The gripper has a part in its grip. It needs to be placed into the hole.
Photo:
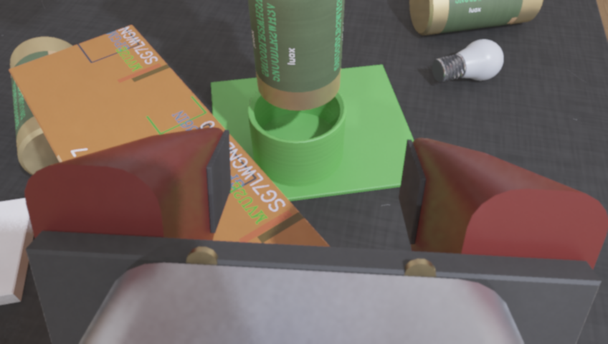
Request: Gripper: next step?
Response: It's lined up and straight, so push it straight in.
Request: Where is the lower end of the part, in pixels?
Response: x=298, y=85
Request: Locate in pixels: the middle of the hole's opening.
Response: x=297, y=106
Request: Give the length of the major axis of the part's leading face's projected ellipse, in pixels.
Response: 74 px
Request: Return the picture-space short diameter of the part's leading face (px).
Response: 48 px
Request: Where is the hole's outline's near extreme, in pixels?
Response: x=297, y=137
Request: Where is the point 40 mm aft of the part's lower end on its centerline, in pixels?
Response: x=296, y=19
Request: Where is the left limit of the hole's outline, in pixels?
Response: x=253, y=107
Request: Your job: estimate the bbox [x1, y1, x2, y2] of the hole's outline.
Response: [253, 78, 340, 137]
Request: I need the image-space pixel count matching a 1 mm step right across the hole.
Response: 1.8
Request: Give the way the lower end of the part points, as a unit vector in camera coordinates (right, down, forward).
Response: [0.01, 0.65, 0.76]
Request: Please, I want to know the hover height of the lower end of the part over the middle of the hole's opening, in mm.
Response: 16 mm
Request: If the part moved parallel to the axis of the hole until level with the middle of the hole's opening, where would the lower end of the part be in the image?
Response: x=299, y=107
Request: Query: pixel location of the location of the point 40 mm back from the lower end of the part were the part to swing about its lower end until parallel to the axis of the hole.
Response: x=297, y=20
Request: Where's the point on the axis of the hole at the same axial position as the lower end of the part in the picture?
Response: x=296, y=84
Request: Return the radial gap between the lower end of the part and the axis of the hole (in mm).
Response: 1 mm
